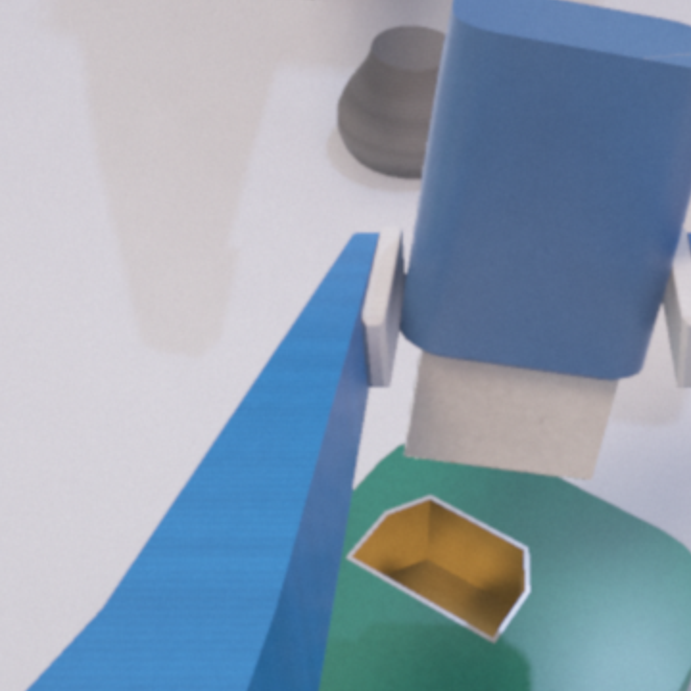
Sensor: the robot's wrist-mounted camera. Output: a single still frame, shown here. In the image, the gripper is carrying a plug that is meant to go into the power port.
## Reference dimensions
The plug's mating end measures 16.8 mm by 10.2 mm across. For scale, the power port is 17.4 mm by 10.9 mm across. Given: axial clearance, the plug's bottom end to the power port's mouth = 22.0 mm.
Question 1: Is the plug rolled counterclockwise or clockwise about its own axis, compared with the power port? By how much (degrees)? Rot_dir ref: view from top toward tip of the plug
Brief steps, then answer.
Across its tip, its midline runs from (407,423) to (586,447)
Matched to the power port, that would run from (421,398) to (578,474)
So it's rolled about 30° counterclockwise
Answer: counterclockwise, 30°
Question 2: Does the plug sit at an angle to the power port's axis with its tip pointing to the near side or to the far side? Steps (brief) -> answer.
Tip at (497,435)
30 mm back along its center line: (564,133)
If it were straight, that would be at (527,172)
The difference has a component of 52.9 px to the far side
At about 7.5 px/mm, that's 52.9 / 7.5 = 7.1 mm
Its top leans asin(7.1 / 30) = 14° that way, so its tip points to the near side
Answer: near side
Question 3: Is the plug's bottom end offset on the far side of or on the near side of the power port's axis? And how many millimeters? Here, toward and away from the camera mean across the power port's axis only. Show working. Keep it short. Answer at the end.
Tip at (497,435), power port at (449,559)
Gap along the axis ≈ 22.0 mm
Pushed straight in, it lands at (482,573)
Its miss has a component of 11.1 px to the near side
Scale that way ≈ 8.1 px/mm
Offset = 11.1 / 8.1 = 1.4 mm
Answer: near side, 1.4 mm
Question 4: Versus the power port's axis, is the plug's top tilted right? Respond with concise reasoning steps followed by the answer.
Tip at (497,435)
30 mm back along its center line: (564,133)
If it were straight, that would be at (527,172)
The difference has a component of 36.1 px right
At about 12.94 px/mm, that's 36.1 / 12.94 = 2.8 mm
Its top leans asin(2.8 / 30) = 5° that way, so its tip points left
Answer: yes
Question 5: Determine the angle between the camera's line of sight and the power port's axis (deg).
35°
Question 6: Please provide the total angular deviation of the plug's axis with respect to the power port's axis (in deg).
15°
